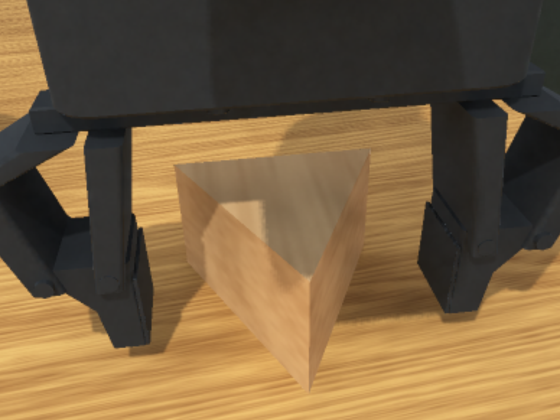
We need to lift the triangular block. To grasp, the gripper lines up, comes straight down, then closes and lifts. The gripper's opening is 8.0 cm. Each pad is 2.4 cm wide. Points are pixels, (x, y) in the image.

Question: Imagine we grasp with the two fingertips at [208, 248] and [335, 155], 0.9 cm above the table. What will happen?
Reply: A finger hits the triangular block on the way in.
